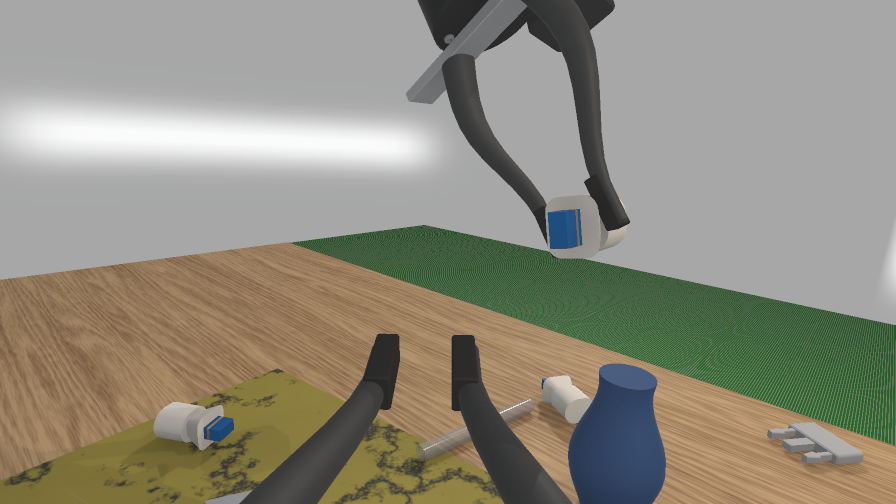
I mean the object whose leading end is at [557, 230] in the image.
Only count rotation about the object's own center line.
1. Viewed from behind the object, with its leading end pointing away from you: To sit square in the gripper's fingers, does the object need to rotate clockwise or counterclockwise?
clockwise
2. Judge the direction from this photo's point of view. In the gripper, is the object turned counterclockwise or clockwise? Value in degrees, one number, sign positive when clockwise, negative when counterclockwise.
23
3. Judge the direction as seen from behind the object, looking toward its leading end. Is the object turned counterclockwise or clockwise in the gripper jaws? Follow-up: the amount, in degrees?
23 degrees counterclockwise
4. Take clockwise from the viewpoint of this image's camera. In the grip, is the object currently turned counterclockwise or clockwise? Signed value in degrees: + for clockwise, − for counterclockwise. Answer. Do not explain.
23
